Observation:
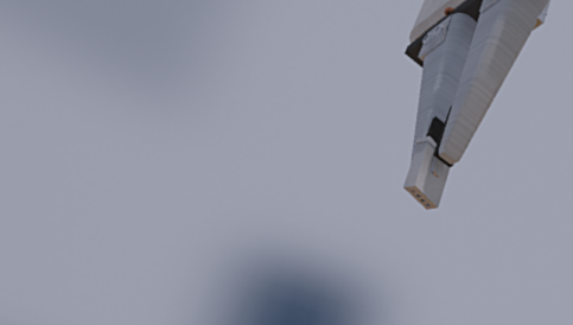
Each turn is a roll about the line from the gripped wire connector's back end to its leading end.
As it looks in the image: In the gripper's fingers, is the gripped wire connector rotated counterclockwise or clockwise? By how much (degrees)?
clockwise, 17°
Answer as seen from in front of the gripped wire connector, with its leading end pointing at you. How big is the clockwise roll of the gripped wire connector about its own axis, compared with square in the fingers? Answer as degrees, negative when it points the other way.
+17
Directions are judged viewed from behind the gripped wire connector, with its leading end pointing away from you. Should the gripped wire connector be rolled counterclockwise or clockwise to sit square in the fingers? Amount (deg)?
clockwise, 17°
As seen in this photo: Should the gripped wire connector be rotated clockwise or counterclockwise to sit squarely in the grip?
counterclockwise
